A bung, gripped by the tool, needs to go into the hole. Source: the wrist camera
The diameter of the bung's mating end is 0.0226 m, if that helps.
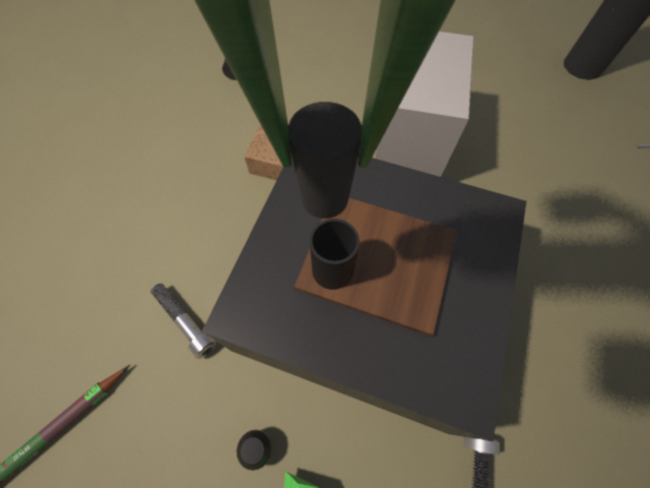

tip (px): [324, 198]
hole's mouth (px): [334, 240]
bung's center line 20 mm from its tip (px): [324, 168]
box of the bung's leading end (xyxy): [301, 179, 348, 218]
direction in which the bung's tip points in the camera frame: [0.00, 0.44, 0.90]
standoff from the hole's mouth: 41.5 mm
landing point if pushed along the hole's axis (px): [325, 240]
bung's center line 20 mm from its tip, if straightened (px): [324, 169]
